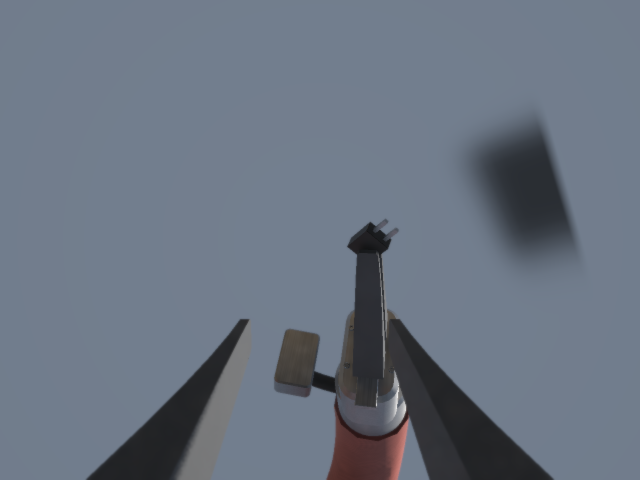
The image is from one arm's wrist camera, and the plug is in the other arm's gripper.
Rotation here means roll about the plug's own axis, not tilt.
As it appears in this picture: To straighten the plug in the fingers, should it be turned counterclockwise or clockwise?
counterclockwise

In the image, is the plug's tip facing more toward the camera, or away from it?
toward

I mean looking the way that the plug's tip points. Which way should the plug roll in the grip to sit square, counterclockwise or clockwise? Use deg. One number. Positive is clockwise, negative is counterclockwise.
13

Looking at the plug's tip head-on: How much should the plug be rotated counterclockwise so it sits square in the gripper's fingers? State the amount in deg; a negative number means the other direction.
13

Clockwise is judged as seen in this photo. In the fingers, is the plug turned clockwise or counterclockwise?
clockwise
